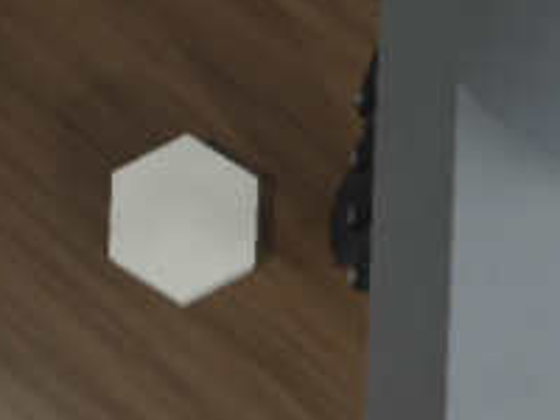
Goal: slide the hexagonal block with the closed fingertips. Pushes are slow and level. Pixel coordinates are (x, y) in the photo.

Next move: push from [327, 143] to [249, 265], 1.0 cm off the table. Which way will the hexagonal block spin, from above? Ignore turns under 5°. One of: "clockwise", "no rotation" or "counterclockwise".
clockwise
